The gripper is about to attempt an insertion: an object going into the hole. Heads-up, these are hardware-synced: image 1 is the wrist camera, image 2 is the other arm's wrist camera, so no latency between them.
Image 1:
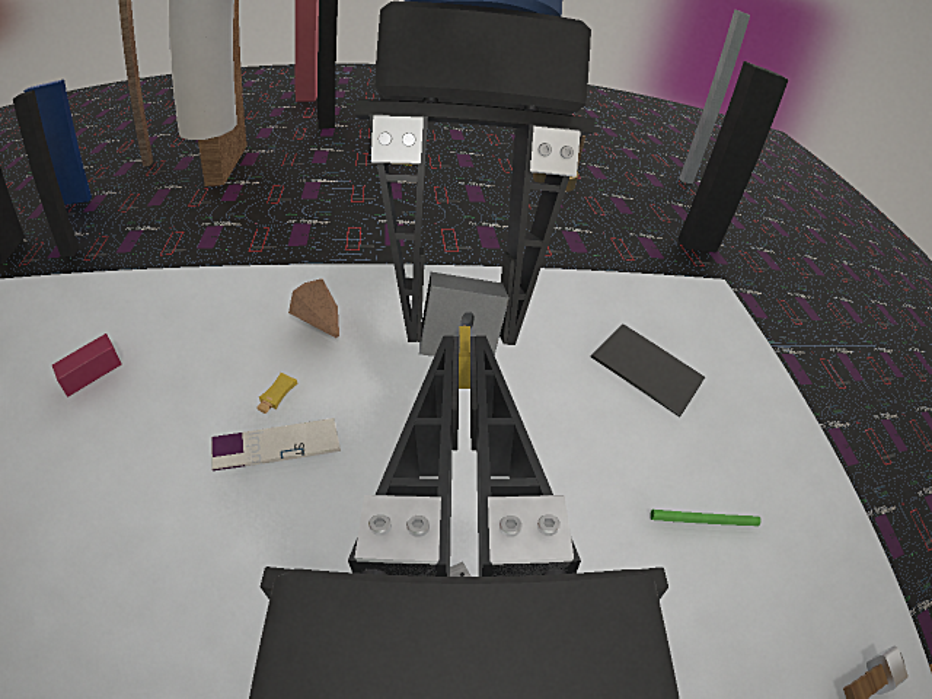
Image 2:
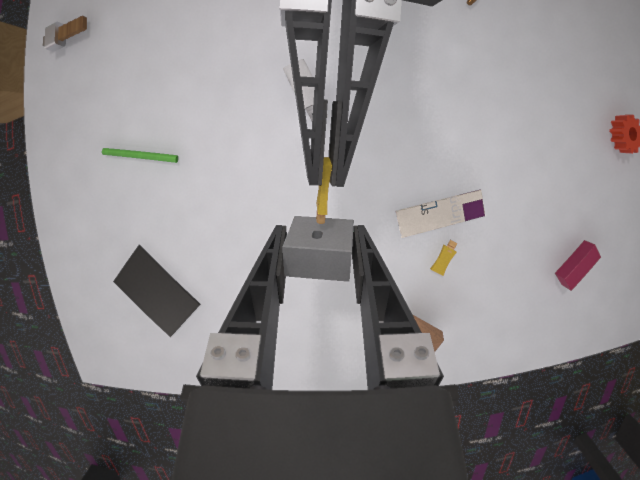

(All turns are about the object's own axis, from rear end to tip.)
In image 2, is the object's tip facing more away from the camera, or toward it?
away
